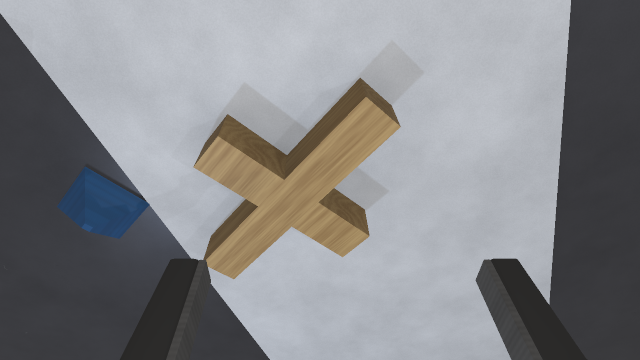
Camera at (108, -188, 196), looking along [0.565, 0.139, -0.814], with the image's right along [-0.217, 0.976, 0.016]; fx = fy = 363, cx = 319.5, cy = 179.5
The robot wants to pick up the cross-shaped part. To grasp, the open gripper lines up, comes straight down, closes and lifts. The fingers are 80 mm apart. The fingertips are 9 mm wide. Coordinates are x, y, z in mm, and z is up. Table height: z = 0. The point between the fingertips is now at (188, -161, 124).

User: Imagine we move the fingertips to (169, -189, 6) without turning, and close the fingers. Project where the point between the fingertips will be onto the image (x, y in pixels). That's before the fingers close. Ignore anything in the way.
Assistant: (286, 60)

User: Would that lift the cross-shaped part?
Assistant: No.
